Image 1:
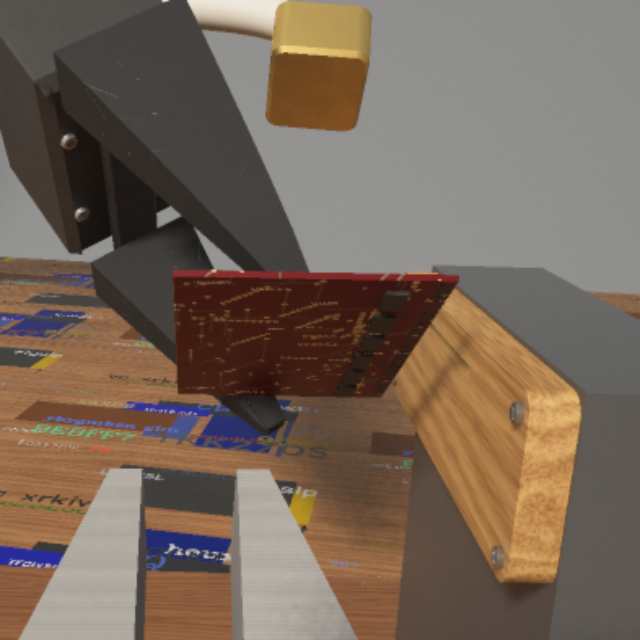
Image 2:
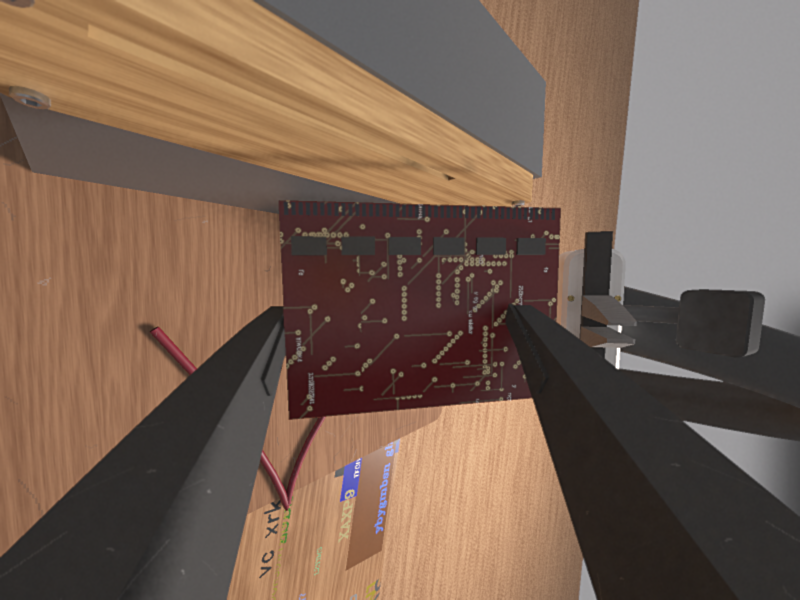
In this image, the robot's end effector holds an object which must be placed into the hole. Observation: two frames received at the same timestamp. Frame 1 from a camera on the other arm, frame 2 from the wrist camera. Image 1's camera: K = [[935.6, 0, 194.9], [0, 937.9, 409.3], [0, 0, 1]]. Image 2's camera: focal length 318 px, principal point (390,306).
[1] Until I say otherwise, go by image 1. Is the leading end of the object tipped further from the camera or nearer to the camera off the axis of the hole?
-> further
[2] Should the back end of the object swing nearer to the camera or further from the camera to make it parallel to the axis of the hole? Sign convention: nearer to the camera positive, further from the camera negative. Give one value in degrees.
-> -2
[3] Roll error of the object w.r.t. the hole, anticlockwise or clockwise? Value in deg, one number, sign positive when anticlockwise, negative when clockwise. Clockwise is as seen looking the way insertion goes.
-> 34
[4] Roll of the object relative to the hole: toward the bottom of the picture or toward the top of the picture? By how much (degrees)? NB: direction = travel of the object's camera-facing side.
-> 34° up
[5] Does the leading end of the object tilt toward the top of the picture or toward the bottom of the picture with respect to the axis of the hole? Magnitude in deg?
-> 1° up
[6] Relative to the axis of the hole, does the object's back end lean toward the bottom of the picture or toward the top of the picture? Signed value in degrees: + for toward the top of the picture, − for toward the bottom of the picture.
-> -1
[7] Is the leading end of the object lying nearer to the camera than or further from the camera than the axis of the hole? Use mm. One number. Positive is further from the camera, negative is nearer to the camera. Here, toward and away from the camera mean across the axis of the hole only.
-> -30.0
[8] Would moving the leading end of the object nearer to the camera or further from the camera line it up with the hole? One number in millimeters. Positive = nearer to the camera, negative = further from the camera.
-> -30.0
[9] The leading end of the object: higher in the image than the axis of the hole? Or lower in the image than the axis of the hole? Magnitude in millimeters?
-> 4.3 mm lower
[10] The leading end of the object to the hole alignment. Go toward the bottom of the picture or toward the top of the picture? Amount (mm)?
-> 4.3 mm up
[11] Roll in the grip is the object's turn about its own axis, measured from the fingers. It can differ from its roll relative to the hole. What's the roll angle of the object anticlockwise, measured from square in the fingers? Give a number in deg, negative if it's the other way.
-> -9
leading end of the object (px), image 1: (413,346)
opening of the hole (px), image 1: (433,331)
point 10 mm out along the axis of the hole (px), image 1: (400,330)
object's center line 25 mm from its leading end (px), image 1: (321,345)
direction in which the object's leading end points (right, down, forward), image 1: [1.00, 0.02, 0.00]
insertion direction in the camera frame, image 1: [1.00, 0.03, -0.03]
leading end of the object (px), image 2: (430,204)
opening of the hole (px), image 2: (344,135)
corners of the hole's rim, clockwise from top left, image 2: (95,26), (454,178), (446,180), (94,39)
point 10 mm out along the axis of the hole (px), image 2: (344,177)
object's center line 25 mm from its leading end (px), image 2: (430,286)
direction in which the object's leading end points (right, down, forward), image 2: [-0.01, -0.99, -0.10]
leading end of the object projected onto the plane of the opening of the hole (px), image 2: (430,165)
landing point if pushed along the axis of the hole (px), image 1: (457,348)
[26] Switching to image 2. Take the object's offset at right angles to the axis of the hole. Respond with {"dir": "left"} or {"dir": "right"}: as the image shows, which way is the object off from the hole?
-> {"dir": "right"}
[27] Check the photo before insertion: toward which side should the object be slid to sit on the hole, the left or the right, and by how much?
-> The left, 23.4 mm
